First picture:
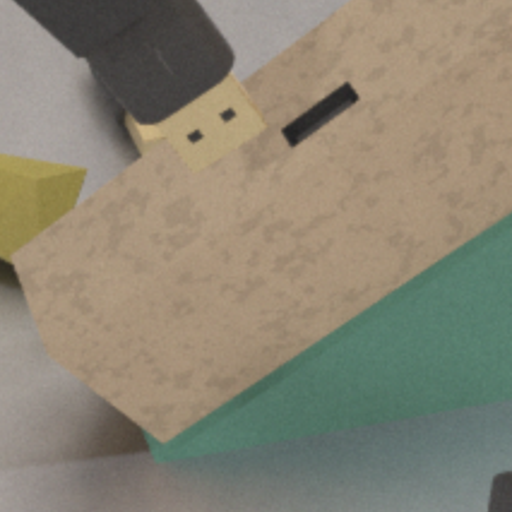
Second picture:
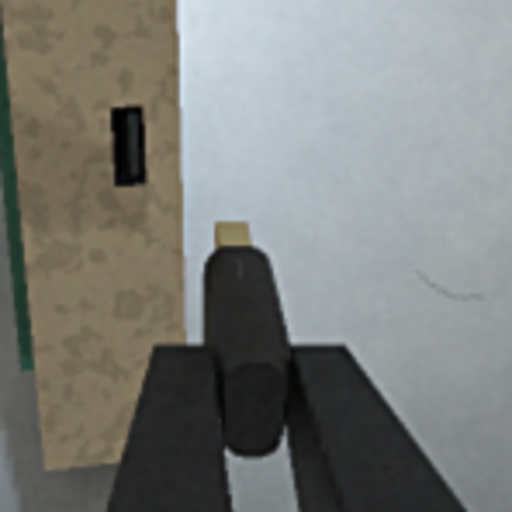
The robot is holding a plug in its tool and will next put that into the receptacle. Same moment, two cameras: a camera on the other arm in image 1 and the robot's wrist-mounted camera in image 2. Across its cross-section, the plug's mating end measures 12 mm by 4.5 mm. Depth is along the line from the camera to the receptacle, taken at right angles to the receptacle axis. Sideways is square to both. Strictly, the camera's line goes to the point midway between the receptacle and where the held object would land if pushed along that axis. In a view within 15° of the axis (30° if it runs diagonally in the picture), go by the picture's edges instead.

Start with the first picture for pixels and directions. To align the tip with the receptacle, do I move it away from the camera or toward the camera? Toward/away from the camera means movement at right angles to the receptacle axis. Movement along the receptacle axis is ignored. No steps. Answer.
away
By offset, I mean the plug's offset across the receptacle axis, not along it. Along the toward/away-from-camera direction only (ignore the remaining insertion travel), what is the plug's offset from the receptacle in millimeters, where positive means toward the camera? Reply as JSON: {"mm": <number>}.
{"mm": 9.8}
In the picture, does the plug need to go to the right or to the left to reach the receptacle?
It needs to go to the right.
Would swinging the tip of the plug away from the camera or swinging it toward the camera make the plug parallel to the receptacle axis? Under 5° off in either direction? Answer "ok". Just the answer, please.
away
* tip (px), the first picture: x=227, y=143
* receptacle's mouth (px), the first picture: x=319, y=114
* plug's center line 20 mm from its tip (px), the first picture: x=154, y=46
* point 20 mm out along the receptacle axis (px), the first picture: x=256, y=38
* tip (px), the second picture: x=229, y=262
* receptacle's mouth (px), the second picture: x=128, y=146
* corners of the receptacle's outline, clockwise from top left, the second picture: x=110, y=107, x=143, y=104, x=146, y=184, x=114, y=187
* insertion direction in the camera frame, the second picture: [-0.13, -0.45, 0.88]
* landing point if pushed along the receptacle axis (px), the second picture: x=206, y=210
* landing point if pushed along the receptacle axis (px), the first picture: x=285, y=205
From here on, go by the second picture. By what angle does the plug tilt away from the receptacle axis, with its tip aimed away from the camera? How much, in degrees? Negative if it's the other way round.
5
